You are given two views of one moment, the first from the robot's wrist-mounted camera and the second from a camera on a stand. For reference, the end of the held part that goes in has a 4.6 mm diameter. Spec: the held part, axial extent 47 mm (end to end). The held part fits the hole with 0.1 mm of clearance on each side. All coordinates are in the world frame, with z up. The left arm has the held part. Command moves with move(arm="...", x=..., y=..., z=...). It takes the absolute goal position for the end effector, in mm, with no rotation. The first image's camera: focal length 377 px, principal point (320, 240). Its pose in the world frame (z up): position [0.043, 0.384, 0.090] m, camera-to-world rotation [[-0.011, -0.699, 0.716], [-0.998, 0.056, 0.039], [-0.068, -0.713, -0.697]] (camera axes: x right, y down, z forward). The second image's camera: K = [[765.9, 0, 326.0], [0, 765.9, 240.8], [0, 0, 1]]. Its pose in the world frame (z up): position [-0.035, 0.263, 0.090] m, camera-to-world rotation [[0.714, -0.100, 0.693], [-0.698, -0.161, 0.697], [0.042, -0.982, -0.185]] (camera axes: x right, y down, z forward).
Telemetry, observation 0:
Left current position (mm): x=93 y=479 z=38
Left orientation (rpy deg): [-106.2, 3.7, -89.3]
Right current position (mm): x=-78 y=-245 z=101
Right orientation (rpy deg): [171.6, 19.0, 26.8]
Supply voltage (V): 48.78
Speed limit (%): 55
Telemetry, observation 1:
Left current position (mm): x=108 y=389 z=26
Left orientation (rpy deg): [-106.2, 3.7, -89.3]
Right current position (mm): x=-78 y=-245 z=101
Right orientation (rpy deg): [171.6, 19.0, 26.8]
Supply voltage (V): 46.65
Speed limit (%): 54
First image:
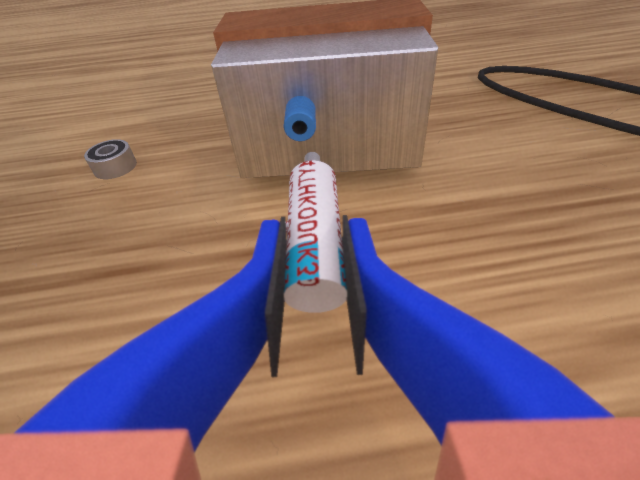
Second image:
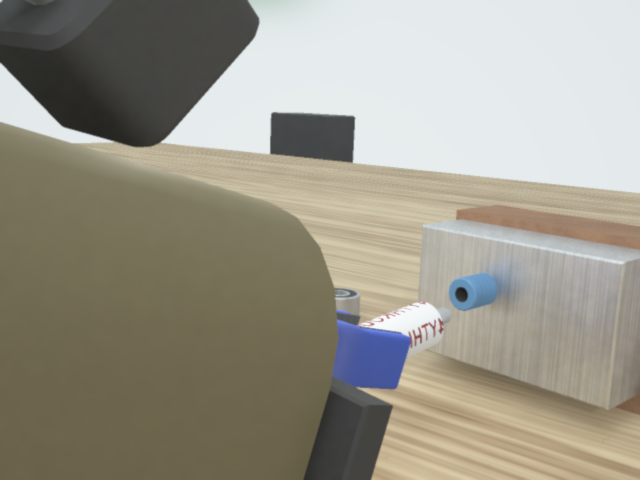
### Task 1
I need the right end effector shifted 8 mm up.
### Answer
move(arm="right", x=-78, y=-245, z=109)
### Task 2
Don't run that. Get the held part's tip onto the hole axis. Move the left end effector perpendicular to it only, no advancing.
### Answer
move(arm="left", x=108, y=393, z=29)
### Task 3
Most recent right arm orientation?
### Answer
[171.6, 19.0, 26.8]
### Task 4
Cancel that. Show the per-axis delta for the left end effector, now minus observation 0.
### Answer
x=15 y=-90 z=-12
